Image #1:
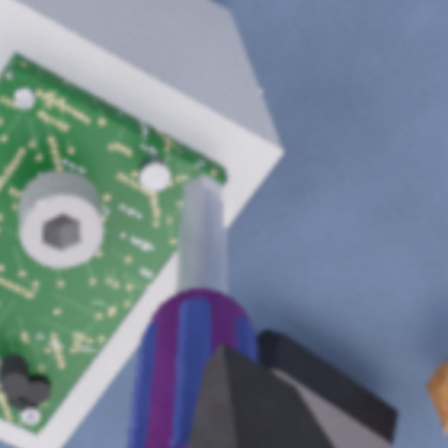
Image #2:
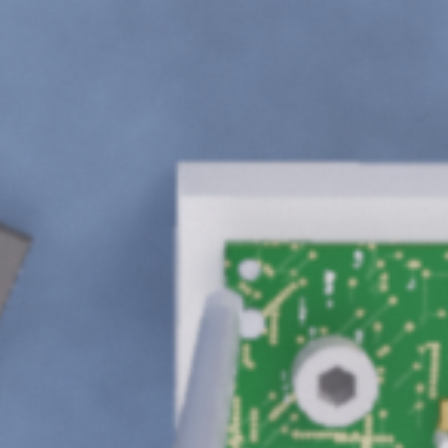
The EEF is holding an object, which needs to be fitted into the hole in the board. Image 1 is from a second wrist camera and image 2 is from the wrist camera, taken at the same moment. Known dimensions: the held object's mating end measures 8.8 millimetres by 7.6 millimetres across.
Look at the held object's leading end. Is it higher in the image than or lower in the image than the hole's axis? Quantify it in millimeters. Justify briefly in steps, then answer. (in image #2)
Tip at (223, 305), hole at (336, 386)
Gap along the axis ≈ 4.9 mm
Pushed straight in, it lands at (223, 301)
Its miss has a component of 85.2 px up in the image
Scale that way ≈ 4.57 px/mm
Offset = 85.2 / 4.57 = 18.6 mm
Answer: 18.6 mm higher
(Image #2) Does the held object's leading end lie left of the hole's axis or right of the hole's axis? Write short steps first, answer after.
Tip at (223, 305), hole at (336, 386)
Gap along the axis ≈ 4.9 mm
Pushed straight in, it lands at (223, 301)
Its miss has a component of 116.1 px left
Scale that way ≈ 4.69 px/mm
Offset = 116.1 / 4.69 = 24.8 mm
Answer: Left
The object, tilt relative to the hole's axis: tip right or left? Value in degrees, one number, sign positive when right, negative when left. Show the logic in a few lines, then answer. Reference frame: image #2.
Tip at (223, 305)
50 mm back along its center line: (204, 419)
If it were straight, that would be at (235, 358)
The difference has a component of 30.1 px left
At about 5.65 px/mm, that's 30.1 / 5.65 = 5.3 mm
Its rear end leans asin(5.3 / 50) = 6° that way, so its tip points right
Answer: +6
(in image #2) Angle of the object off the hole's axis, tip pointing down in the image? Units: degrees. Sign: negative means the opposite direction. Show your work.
Tip at (223, 305)
50 mm back along its center line: (204, 419)
If it were straight, that would be at (235, 358)
The difference has a component of 63.4 px down in the image
At about 5.47 px/mm, that's 63.4 / 5.47 = 11.6 mm
Its rear end leans asin(11.6 / 50) = 13° that way, so its tip points up in the image
Answer: -13
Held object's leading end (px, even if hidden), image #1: (202, 194)
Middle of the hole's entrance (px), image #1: (62, 232)
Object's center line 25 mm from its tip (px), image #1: (201, 231)
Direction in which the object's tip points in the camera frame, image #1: [0.03, -0.26, 0.96]
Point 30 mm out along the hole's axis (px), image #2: (354, 424)
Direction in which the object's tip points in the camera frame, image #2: [0.13, -0.45, 0.88]
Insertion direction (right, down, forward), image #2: [0.03, -0.24, 0.97]
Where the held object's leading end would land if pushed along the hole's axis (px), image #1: (199, 183)
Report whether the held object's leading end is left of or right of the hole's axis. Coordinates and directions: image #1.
Right
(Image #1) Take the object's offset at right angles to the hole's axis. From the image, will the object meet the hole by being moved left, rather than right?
Yes
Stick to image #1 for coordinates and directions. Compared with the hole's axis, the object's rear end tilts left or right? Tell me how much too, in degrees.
6 degrees left
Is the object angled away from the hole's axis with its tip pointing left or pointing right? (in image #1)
Right
